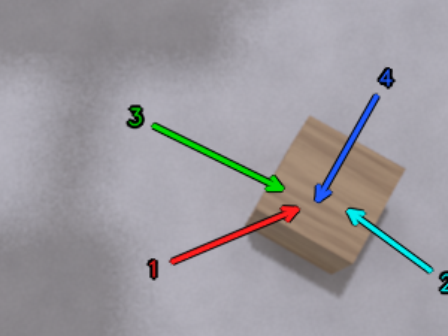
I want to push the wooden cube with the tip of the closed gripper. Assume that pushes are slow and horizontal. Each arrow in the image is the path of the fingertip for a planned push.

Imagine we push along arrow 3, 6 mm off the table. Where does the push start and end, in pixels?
From [154, 126] to [281, 188]

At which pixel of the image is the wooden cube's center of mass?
[320, 198]

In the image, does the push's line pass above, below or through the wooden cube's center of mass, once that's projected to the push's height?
Through it

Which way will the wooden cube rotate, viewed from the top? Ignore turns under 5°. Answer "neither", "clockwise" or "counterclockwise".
neither
